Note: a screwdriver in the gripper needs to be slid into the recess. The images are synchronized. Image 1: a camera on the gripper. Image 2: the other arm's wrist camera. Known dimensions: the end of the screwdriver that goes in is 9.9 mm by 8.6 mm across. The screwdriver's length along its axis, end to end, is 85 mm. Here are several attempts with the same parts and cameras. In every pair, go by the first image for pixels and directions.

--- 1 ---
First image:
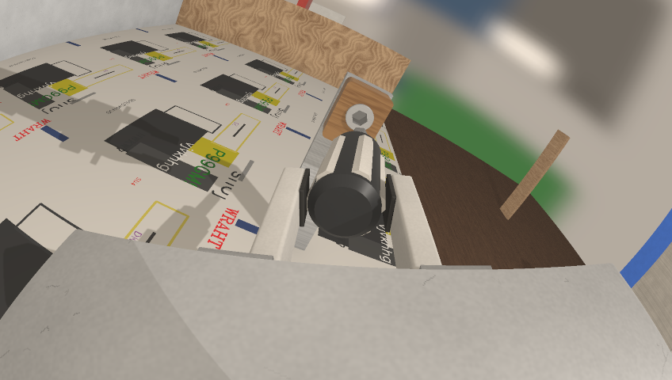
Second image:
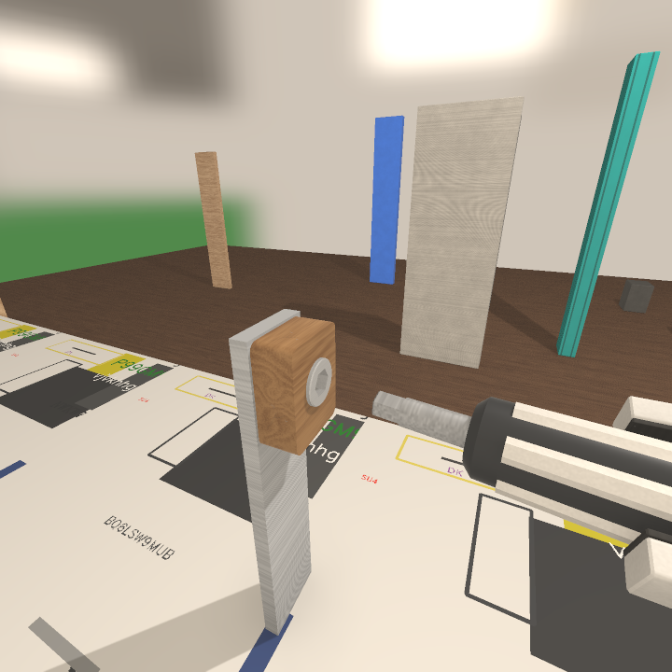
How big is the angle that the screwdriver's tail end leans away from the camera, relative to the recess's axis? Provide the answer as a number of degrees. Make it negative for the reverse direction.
-5.2
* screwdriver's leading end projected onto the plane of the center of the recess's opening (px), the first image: [357, 122]

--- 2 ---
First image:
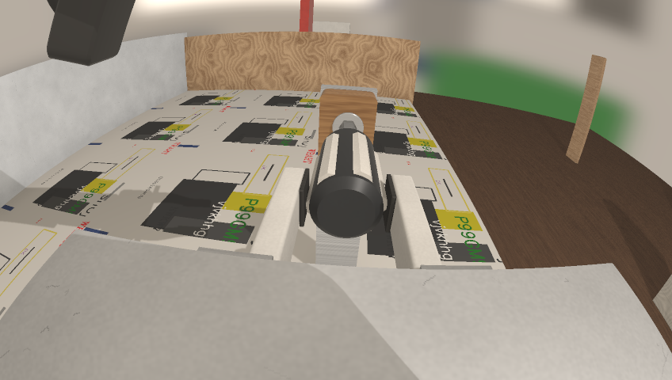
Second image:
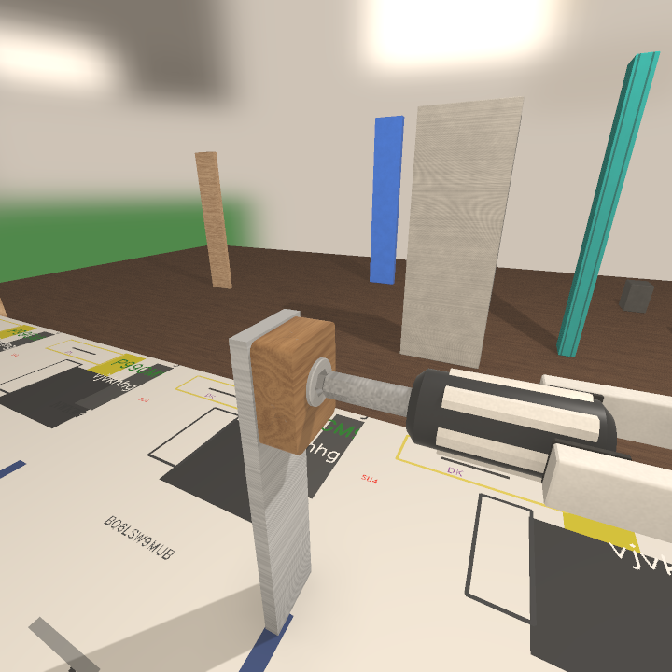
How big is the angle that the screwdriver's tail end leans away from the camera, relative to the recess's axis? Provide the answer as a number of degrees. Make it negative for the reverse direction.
0.0
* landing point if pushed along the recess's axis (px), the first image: [347, 128]

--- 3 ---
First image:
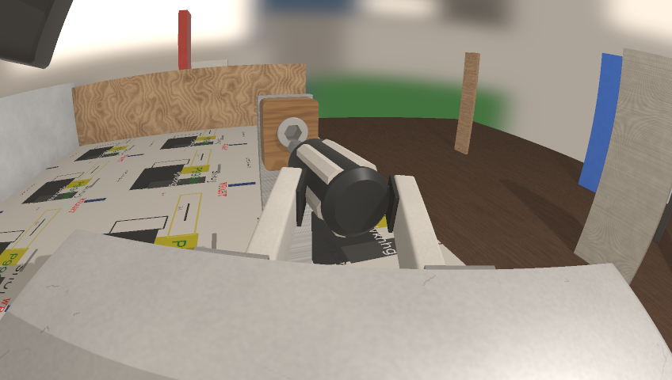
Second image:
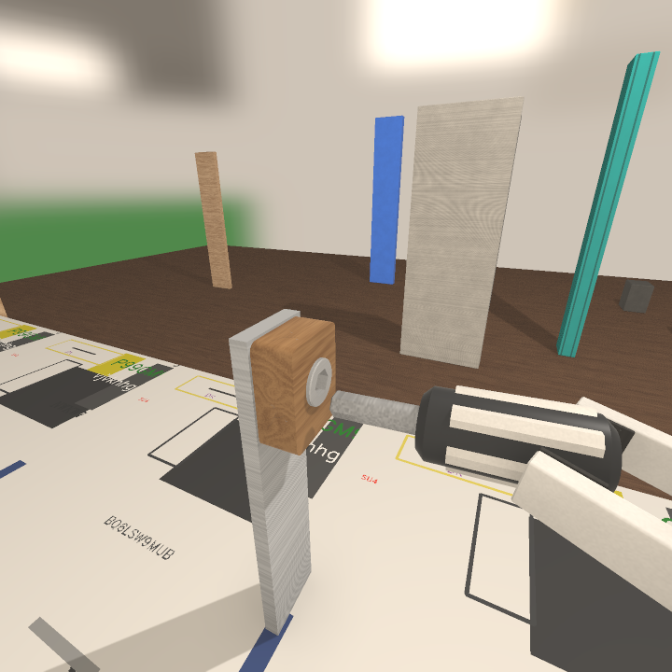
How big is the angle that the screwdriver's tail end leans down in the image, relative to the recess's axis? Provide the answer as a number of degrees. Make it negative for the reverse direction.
-1.7
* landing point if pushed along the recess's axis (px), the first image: [293, 145]

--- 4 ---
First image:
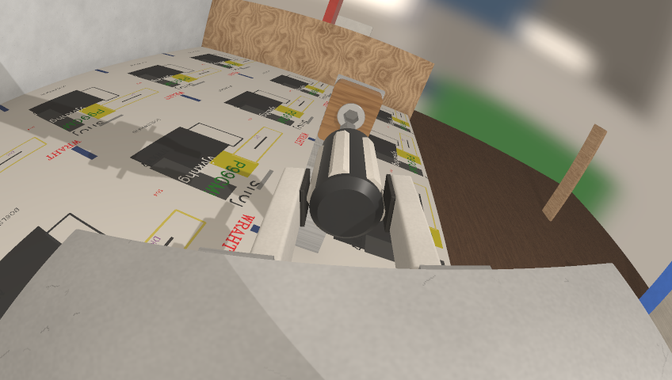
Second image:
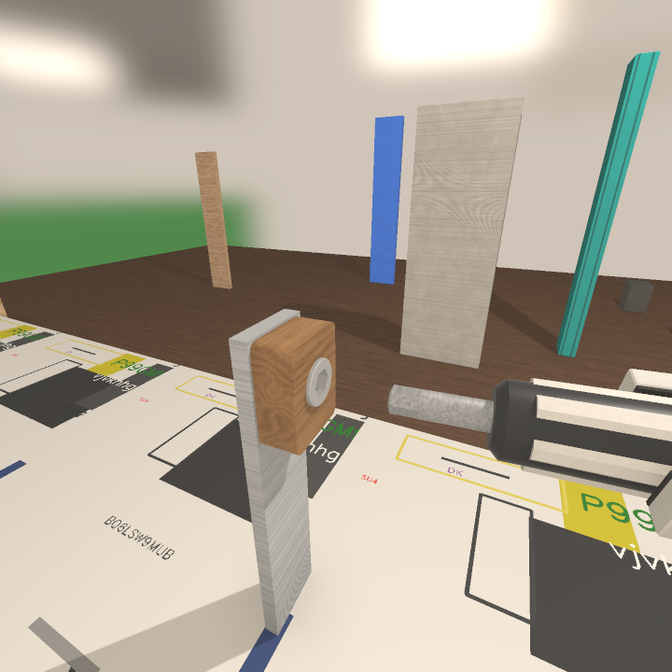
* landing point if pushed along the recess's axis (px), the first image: [350, 117]
